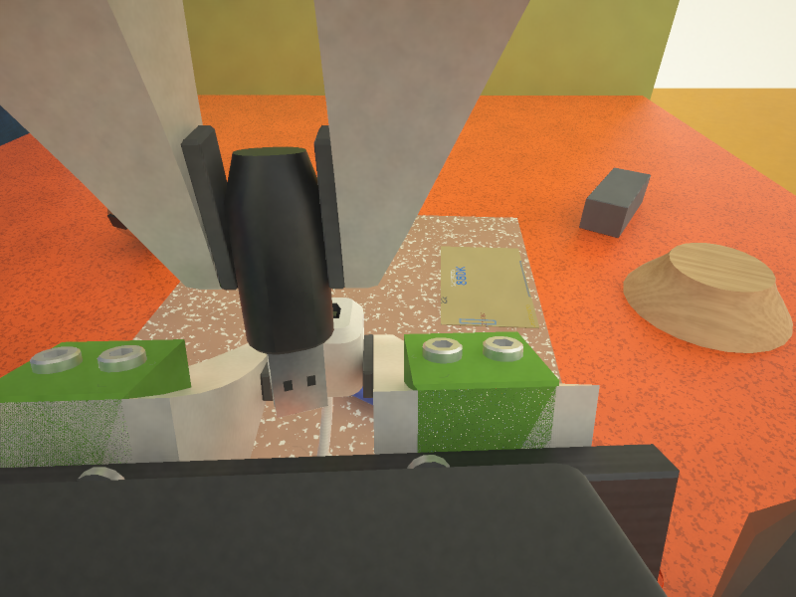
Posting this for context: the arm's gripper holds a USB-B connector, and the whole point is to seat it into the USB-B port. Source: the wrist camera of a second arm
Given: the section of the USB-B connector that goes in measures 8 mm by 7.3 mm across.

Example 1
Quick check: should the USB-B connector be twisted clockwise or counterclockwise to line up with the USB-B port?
clockwise
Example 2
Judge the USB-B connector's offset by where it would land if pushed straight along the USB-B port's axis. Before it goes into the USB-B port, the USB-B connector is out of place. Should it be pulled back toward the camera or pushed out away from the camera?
Pushed out
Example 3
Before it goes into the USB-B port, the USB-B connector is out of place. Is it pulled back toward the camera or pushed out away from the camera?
Pulled back
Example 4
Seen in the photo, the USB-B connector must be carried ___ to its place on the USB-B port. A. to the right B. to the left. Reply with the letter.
A
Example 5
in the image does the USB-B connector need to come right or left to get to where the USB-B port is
right
